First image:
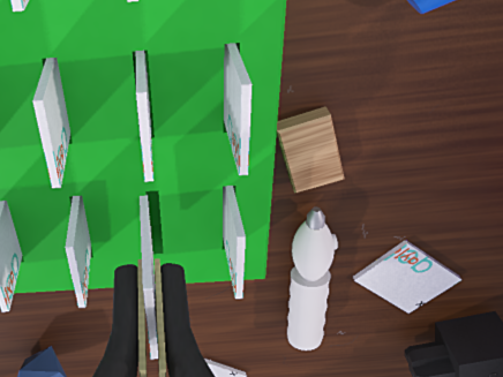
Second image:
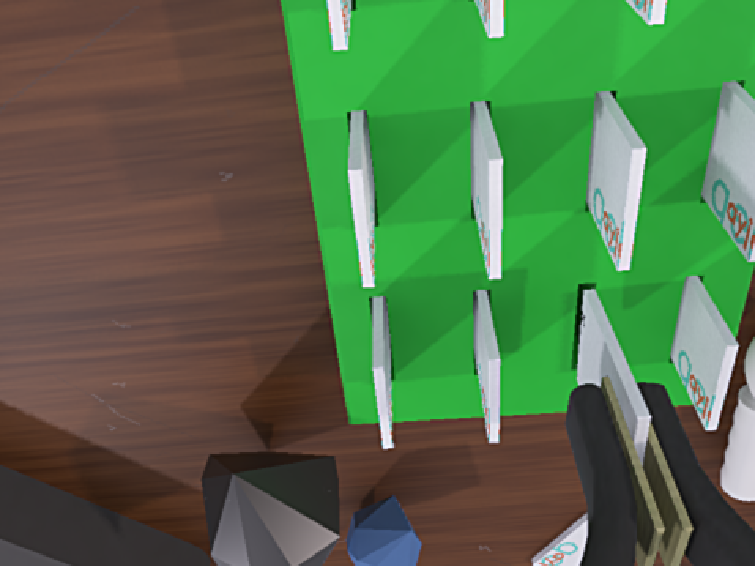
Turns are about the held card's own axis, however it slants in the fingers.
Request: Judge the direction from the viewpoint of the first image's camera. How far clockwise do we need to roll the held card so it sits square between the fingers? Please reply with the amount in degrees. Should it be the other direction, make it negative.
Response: 3

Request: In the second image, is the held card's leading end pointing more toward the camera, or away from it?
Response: Away

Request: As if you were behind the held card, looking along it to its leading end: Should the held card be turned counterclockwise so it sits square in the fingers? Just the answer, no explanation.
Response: No

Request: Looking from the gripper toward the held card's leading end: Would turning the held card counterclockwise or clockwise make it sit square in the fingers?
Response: Clockwise

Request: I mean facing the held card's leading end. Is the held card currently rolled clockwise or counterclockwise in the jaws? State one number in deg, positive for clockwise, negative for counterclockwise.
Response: 3
